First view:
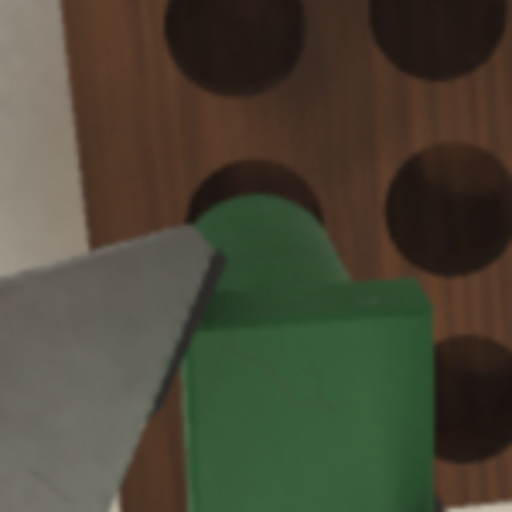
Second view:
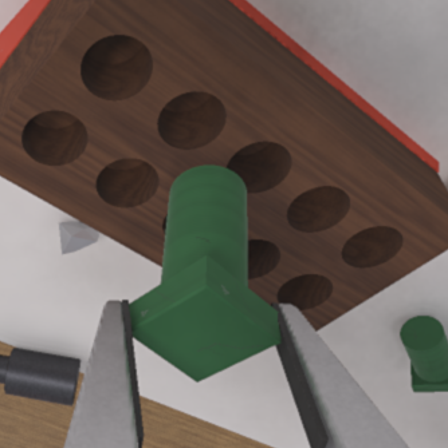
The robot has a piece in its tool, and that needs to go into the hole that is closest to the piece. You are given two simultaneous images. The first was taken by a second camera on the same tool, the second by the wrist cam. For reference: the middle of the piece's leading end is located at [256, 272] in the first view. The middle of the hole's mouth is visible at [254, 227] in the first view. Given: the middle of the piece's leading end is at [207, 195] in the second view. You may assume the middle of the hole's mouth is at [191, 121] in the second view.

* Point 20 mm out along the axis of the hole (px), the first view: [255, 258]
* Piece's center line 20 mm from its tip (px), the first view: [281, 341]
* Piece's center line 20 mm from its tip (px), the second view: [204, 259]
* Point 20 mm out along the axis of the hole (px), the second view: [202, 173]
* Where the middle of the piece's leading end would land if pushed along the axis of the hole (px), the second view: [191, 121]
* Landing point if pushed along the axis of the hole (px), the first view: [254, 228]

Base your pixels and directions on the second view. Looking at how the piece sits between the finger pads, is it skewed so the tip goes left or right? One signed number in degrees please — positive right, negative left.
9

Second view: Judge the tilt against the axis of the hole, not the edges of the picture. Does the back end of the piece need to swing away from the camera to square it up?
Yes

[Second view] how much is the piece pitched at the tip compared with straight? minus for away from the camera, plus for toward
-3°

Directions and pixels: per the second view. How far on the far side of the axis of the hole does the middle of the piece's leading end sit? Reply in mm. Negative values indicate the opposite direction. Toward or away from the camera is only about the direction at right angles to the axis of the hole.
0.0

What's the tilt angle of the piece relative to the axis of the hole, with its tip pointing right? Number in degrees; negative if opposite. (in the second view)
9

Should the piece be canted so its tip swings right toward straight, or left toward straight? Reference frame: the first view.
Right
